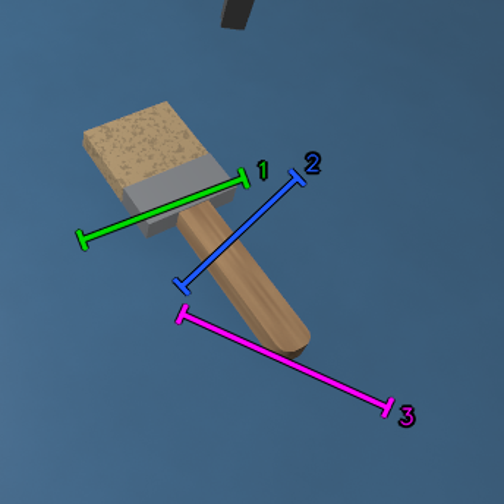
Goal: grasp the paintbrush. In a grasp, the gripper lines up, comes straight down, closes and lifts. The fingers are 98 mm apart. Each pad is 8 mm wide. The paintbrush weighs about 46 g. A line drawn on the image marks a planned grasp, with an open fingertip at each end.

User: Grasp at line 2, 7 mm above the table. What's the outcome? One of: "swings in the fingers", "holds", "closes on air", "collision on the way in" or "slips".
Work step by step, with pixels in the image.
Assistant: Open fingertips: (181, 286) and (297, 177)
Way in: clear.
The fingers overlap it by 5 mm from their tips.
Width at the pads: 17 mm
Once gripped, the pads press on it head-on.
Weight: about 46 g
Center of mass: (184, 202), 34 mm horizontally from the middle of where it's gripped
The pads can hold that.
Answer: holds
